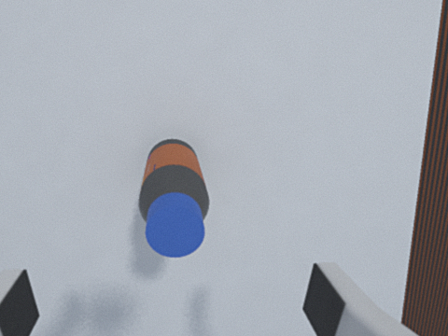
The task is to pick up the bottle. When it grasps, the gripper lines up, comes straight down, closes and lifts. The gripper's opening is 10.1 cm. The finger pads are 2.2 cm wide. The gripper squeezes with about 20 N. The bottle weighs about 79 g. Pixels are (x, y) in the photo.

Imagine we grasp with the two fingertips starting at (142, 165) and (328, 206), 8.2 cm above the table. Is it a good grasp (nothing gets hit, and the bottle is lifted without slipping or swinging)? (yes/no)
no
